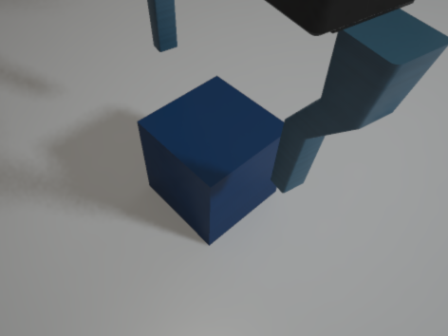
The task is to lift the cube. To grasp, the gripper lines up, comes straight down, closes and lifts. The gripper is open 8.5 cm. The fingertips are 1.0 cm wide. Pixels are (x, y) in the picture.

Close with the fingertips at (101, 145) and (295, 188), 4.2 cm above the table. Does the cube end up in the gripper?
No.
